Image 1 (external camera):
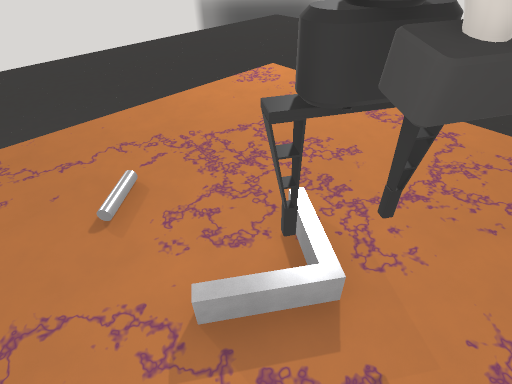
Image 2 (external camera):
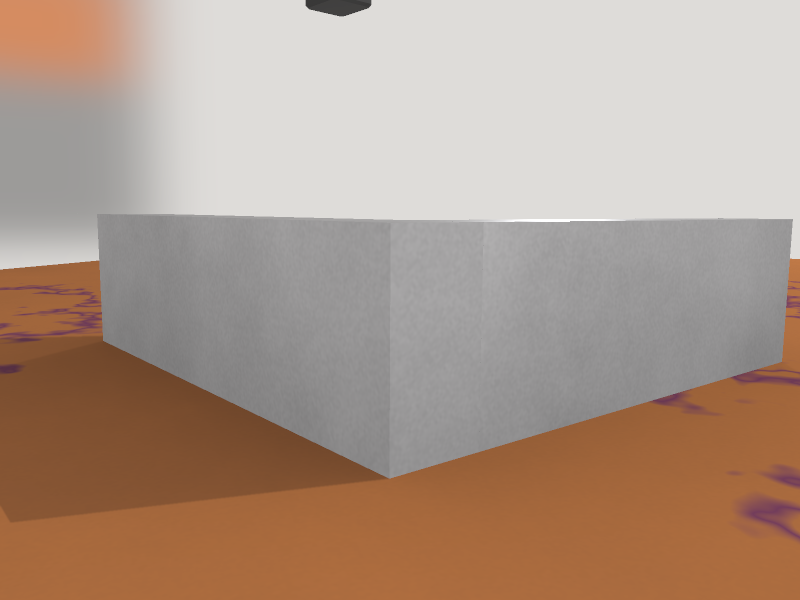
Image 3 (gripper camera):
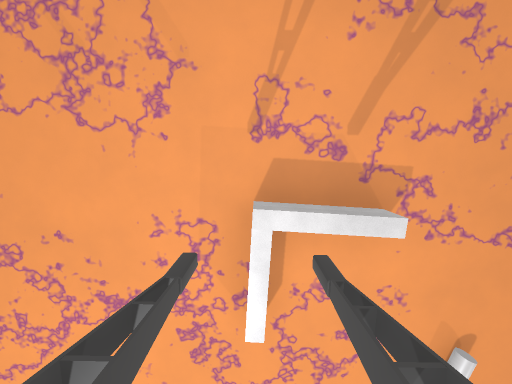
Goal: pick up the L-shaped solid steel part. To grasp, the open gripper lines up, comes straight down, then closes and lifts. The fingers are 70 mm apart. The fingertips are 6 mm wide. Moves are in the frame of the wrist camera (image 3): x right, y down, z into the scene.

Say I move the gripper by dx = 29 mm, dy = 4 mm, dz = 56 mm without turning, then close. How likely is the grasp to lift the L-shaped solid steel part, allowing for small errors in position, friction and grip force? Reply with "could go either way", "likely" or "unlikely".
could go either way

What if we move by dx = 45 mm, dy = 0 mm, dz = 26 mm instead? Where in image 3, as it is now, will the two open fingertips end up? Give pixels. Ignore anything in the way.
[268, 248] and [363, 250]

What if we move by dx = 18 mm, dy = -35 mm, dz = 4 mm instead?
[228, 201] and [339, 203]
